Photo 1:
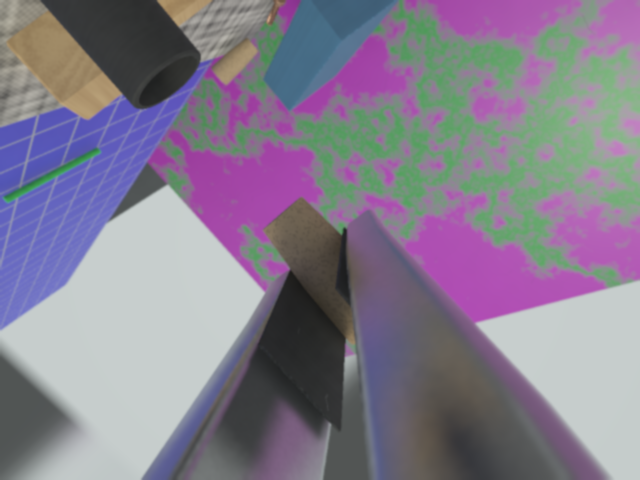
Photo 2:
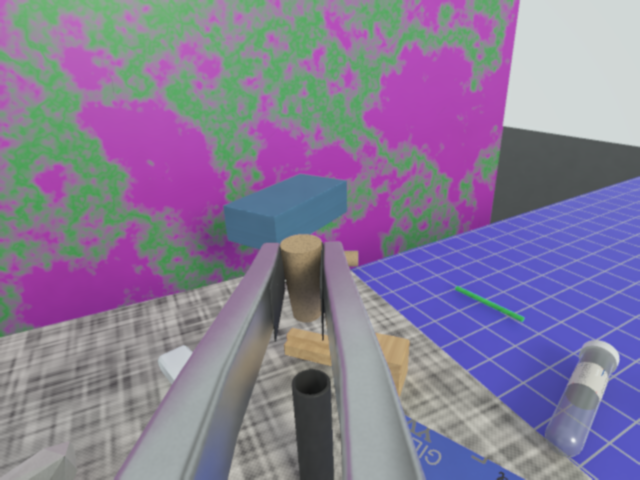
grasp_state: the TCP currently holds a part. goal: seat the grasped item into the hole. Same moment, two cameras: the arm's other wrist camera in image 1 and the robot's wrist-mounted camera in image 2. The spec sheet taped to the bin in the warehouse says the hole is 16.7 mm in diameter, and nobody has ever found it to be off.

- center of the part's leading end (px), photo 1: [282, 213]
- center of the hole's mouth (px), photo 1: [168, 81]
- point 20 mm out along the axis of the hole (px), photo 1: [227, 150]
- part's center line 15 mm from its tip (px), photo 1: [321, 258]
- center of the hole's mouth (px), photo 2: [311, 382]
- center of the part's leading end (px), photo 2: [307, 313]
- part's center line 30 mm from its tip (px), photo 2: [302, 256]
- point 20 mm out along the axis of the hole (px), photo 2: [309, 350]
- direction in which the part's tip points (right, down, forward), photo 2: [0.06, 0.89, 0.44]
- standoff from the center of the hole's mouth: 40 mm
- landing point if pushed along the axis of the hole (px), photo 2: [311, 380]
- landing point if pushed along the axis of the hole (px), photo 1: [170, 82]

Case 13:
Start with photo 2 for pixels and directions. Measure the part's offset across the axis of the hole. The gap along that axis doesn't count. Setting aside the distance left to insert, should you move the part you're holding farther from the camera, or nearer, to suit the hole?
Nearer

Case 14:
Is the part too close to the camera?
No.

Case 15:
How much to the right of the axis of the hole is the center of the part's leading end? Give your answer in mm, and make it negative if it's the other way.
0

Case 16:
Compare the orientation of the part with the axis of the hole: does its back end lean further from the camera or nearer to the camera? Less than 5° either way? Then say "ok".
ok

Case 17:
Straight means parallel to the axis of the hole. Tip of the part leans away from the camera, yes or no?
Yes
